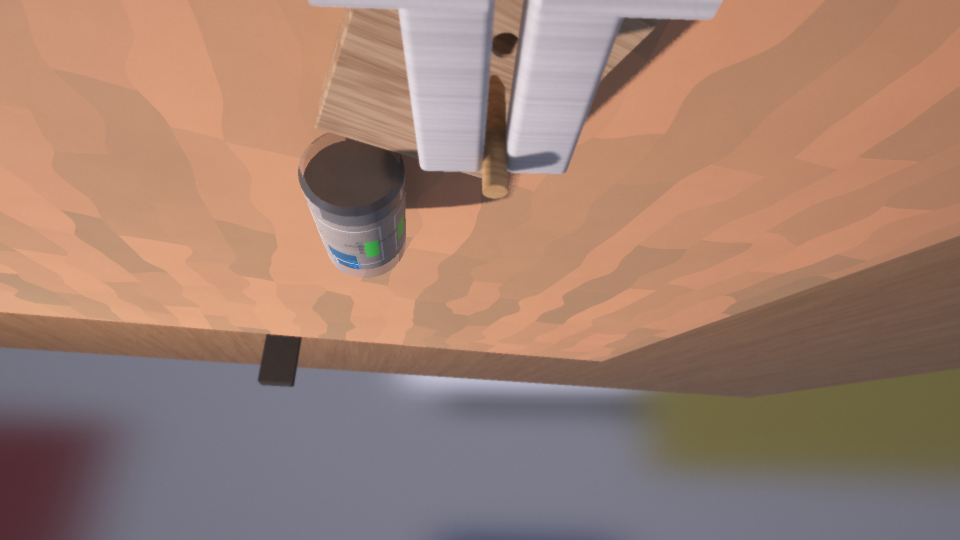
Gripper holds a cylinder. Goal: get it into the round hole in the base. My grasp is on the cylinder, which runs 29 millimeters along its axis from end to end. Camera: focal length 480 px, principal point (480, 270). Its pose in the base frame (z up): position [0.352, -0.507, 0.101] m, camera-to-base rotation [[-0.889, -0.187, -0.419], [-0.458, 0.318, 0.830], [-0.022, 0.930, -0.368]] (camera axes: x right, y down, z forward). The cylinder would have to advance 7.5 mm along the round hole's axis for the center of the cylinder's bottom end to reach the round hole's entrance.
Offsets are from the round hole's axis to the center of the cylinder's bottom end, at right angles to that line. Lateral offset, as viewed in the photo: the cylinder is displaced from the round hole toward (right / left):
Left
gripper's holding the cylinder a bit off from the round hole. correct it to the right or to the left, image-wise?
to the right
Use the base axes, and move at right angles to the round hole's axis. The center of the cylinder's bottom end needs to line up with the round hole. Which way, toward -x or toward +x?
-x
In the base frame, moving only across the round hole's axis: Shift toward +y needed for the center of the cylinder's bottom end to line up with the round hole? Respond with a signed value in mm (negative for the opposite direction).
-3
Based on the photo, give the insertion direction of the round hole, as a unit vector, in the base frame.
[0.00, 0.00, -1.00]
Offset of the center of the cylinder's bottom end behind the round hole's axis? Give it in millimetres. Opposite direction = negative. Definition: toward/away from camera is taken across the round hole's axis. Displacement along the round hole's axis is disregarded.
+2
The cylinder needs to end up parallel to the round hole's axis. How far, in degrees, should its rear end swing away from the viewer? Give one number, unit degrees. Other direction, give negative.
-0.2
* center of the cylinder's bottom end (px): (493, 78)
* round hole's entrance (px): (506, 45)
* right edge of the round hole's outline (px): (519, 45)
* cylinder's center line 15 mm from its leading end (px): (494, 134)
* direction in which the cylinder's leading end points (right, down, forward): [0.00, -0.93, 0.37]
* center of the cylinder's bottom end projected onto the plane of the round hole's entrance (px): (494, 52)
